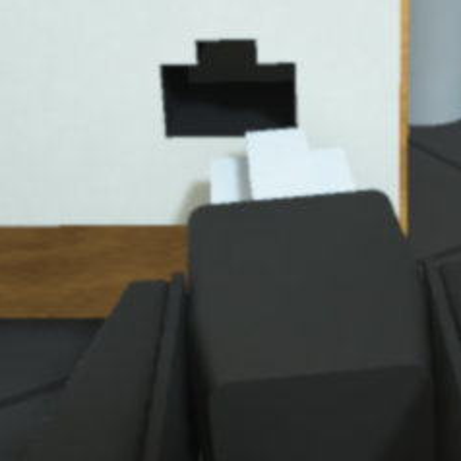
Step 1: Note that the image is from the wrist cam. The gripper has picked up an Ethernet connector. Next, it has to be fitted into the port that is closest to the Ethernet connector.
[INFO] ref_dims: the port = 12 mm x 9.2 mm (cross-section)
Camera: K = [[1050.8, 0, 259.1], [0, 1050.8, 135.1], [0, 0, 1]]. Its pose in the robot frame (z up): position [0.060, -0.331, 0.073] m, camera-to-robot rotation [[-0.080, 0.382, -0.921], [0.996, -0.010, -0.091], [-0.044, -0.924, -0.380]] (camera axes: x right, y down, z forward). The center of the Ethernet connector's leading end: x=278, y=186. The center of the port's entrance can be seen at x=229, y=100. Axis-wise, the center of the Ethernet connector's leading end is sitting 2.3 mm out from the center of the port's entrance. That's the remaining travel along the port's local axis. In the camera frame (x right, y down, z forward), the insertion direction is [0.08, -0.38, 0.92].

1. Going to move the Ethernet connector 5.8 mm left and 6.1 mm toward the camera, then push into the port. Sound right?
No. Swing the Ethernet connector's tail end 8° left, pivoting on its tip. Then make that move, and push it straight in.

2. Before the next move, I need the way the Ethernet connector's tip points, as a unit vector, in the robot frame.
[-0.99, -0.14, 0.02]

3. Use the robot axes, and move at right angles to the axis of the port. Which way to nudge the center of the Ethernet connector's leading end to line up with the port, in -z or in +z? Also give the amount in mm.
+z, 7.3 mm

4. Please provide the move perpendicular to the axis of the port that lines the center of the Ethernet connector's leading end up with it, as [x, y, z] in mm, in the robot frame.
[0.0, -4.2, 7.3]
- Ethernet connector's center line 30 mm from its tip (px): x=315, y=396
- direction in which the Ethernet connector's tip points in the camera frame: [-0.06, -0.39, 0.92]
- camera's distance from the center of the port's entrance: 9.3 cm
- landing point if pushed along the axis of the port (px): x=279, y=175
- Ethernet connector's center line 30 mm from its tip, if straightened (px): x=247, y=391
